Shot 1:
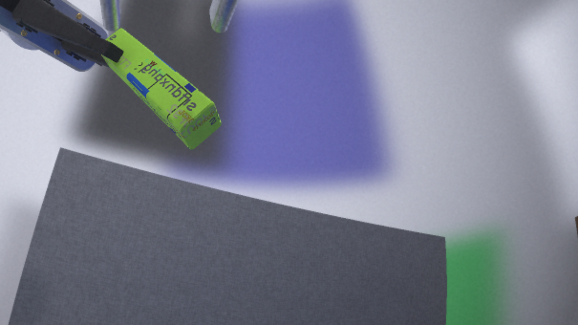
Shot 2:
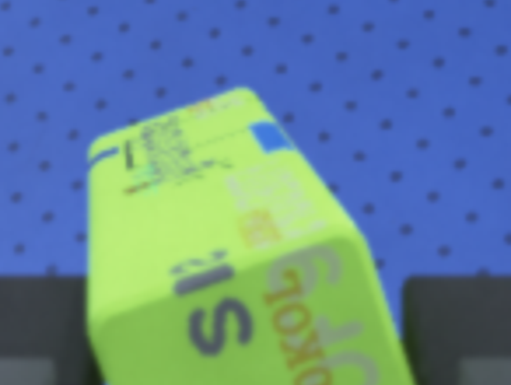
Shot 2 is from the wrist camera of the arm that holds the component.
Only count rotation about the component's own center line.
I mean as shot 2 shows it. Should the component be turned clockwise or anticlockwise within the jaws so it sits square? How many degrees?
Clockwise, 19°
